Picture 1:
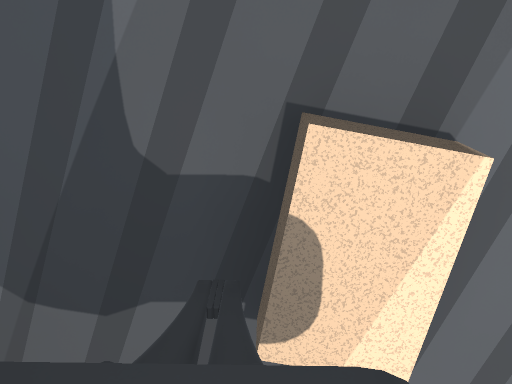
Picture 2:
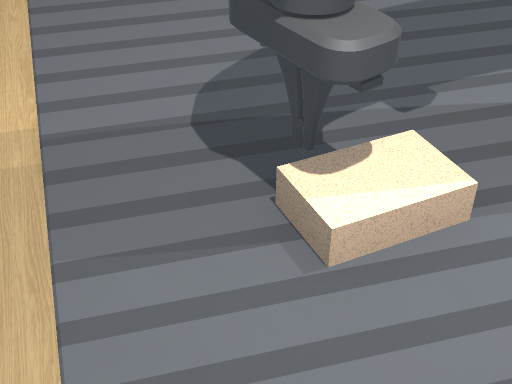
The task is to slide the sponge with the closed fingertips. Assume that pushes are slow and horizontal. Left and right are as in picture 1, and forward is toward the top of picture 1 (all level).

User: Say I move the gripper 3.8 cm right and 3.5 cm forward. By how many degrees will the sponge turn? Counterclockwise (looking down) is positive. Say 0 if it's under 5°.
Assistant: -18

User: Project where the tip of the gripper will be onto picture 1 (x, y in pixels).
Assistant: (316, 204)

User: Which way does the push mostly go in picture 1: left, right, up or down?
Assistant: right
